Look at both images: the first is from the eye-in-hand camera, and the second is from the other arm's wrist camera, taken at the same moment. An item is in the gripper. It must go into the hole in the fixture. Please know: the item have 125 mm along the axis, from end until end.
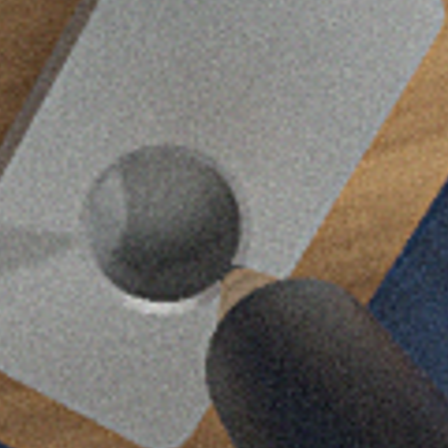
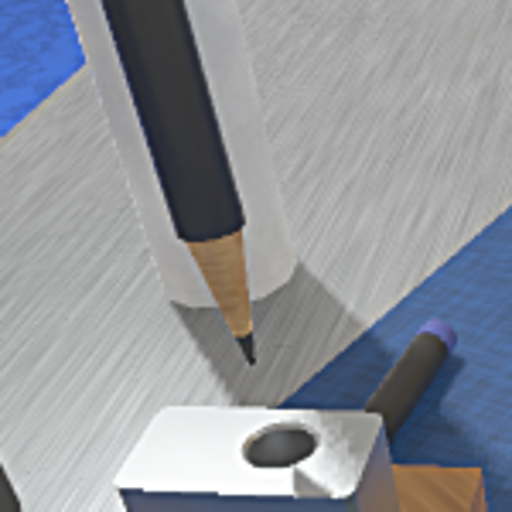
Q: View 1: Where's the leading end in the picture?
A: (228, 270)
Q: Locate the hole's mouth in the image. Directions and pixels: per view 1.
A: (164, 230)
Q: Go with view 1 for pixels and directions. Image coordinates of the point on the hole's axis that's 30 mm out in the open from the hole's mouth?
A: (176, 292)
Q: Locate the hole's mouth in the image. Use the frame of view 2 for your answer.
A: (280, 445)
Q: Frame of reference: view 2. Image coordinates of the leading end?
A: (252, 363)
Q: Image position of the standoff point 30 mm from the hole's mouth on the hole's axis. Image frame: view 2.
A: (254, 354)
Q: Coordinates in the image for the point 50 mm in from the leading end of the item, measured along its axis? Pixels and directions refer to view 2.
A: (197, 181)
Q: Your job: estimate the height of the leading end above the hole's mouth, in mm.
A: 23.8 mm
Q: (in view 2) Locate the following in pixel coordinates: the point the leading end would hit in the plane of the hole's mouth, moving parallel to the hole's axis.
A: (272, 433)
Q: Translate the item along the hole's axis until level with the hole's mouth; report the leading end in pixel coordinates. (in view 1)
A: (214, 223)
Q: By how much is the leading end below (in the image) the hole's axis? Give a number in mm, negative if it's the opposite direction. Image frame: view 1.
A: -1.0
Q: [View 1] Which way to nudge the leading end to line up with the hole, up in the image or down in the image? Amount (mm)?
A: Down, 1.0 mm
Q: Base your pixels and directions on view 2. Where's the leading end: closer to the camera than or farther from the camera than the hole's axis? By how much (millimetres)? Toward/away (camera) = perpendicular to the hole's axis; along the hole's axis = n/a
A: Farther, 6.3 mm
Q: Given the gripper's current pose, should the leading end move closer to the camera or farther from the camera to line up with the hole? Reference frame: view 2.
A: Closer
